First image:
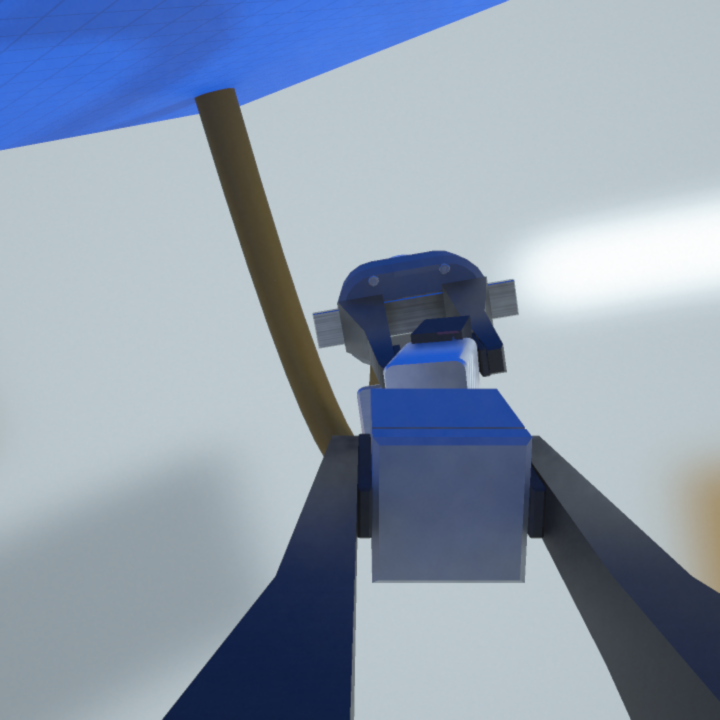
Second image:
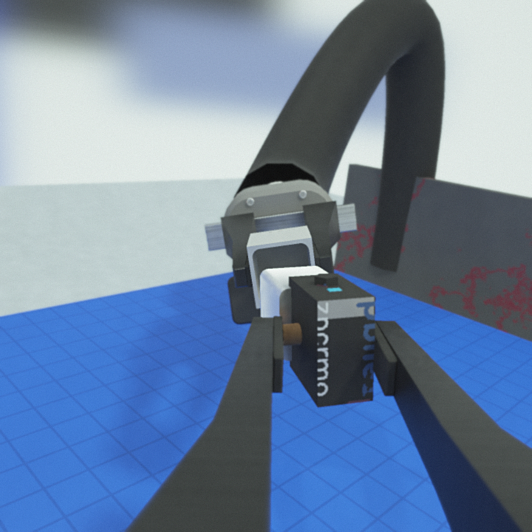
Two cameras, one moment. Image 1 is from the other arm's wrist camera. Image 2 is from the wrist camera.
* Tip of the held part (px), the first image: [428, 402]
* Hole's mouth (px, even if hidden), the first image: [432, 448]
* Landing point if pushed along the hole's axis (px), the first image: [441, 444]
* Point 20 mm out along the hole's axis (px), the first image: [424, 421]
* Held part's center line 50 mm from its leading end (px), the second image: [340, 347]
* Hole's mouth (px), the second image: [283, 273]
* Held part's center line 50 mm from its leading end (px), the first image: [450, 361]
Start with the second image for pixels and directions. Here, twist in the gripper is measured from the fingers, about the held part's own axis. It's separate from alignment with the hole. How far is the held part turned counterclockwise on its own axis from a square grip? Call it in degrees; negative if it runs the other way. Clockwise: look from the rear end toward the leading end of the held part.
3
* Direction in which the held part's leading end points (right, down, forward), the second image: [-0.21, -0.20, 0.96]
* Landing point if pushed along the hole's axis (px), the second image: [288, 274]
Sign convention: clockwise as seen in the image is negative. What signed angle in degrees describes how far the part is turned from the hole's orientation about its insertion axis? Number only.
-7
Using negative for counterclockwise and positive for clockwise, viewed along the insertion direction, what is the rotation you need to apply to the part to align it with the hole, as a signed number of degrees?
-7°
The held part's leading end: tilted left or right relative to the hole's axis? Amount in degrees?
Left, 13°
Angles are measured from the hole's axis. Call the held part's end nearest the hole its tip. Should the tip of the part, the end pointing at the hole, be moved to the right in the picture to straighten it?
Yes
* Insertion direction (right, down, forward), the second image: [0.01, -0.22, 0.97]
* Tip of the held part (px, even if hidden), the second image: [291, 298]
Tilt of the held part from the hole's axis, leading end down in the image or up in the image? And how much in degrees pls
Down, 1°
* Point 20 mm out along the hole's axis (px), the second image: [284, 286]
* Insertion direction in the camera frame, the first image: [0.00, 0.21, -0.98]
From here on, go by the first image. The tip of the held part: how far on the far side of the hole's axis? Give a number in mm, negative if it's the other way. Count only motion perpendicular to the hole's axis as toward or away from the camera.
-0.2
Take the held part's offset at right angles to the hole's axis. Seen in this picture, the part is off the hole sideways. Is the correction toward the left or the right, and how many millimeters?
Toward the left, 2.2 mm
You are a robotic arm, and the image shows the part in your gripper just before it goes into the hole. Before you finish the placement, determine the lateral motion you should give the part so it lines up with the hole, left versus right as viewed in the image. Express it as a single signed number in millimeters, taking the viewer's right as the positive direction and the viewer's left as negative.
-2.2 mm
